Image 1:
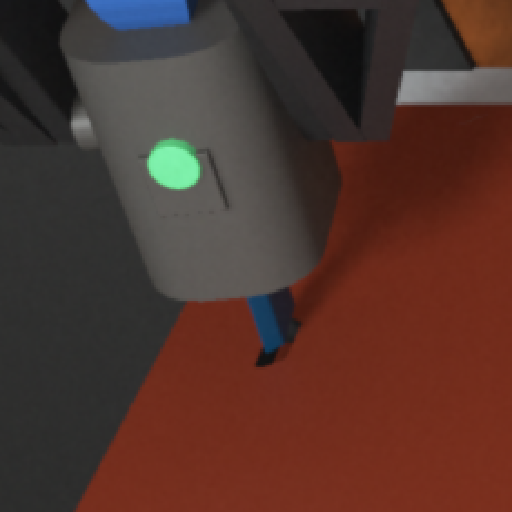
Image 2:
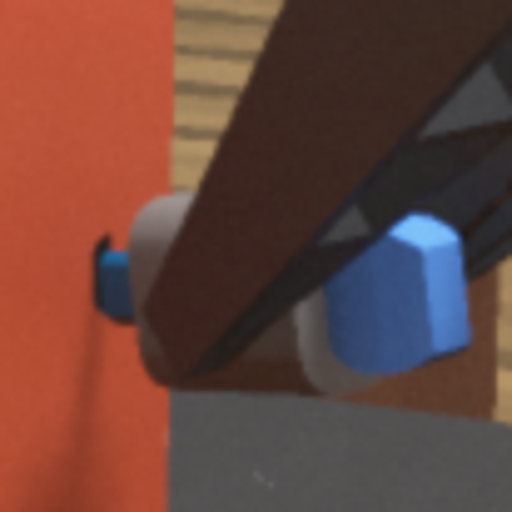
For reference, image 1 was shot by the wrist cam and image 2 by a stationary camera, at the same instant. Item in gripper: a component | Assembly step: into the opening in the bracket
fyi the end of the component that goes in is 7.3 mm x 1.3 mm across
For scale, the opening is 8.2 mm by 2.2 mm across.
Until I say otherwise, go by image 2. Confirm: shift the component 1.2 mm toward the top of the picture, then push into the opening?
Not yet. Swing the component's back end 9.7 degrees toward the bottom of the picture and 2.1 degrees toward the viewer, pivoting on its leading end. Roll it 2.1 degrees clockwise, as seen from its back end. Then make that move, and push it straight in.
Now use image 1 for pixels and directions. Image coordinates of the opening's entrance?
(280, 340)
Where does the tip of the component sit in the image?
(282, 324)
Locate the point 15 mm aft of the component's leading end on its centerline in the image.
(228, 167)
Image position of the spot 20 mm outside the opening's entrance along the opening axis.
(239, 106)
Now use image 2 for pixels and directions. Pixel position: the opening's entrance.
(101, 274)
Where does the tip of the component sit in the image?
(106, 289)
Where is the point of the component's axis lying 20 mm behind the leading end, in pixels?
(262, 292)
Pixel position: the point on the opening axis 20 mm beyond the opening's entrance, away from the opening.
(244, 312)
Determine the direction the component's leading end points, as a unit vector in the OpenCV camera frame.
[-0.63, 0.00, 0.78]
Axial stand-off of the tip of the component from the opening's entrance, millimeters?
0.7 mm
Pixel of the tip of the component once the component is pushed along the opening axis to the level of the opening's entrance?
(101, 287)
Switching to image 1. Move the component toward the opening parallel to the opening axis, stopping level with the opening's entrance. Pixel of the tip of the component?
(283, 332)
